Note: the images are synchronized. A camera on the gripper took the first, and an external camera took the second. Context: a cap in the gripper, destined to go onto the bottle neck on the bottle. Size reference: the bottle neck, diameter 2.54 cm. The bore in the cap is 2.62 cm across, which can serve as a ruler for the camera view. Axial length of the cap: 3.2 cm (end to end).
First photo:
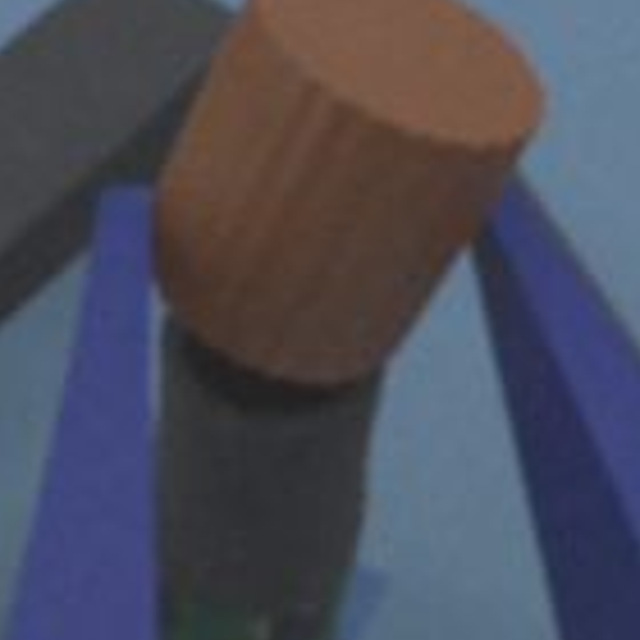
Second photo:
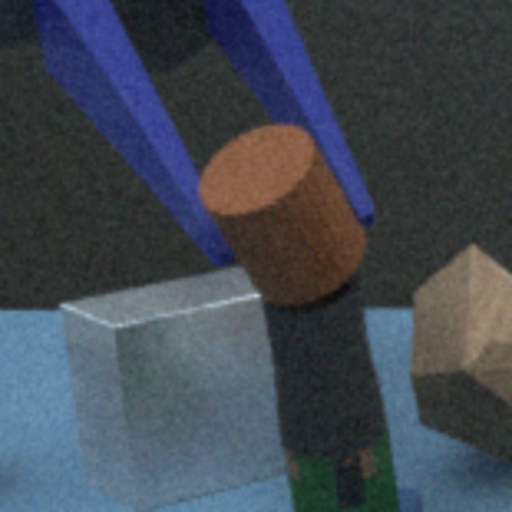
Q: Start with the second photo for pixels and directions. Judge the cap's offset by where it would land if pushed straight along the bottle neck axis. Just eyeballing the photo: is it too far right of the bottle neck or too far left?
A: It's too far right.
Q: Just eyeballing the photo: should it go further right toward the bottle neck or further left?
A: It should go further left.
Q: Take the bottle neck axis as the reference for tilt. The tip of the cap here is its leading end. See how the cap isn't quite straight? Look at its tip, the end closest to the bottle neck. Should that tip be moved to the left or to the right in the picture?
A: Left
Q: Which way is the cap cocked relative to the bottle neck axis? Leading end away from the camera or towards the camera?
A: Away
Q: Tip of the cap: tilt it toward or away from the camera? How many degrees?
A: Toward, 13.4°
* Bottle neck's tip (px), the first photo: (275, 337)
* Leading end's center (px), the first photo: (275, 274)
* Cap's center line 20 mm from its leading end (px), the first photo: (353, 132)
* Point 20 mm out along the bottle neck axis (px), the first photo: (288, 218)
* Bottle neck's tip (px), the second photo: (310, 289)
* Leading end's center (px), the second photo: (309, 260)
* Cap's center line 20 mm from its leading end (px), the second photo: (276, 203)
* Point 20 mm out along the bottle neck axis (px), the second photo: (298, 217)
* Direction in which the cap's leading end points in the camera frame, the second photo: [0.34, 0.57, 0.75]
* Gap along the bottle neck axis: 9 mm
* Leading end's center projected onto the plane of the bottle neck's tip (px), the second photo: (314, 291)
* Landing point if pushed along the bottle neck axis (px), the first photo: (269, 323)
